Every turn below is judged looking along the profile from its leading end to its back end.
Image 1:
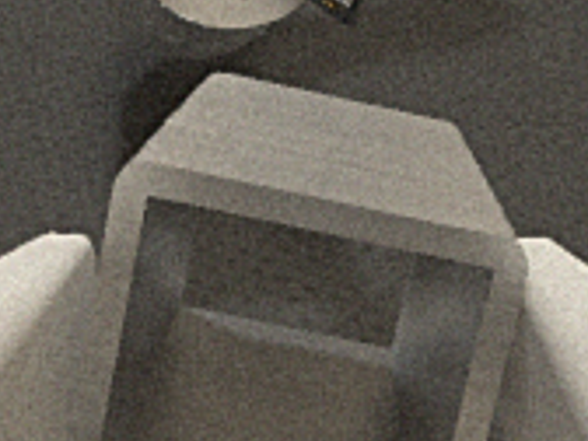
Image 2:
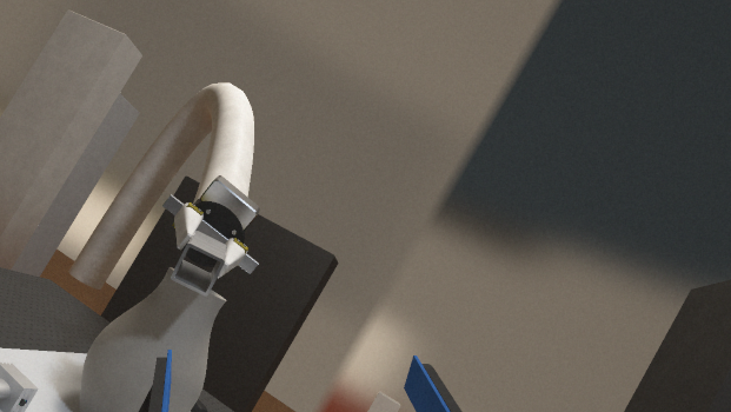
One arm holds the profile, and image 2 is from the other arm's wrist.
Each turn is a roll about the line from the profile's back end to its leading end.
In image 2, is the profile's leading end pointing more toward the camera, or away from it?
Toward

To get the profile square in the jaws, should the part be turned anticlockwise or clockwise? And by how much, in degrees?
12 degrees clockwise

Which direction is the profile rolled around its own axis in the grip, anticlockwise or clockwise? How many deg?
12 degrees anticlockwise
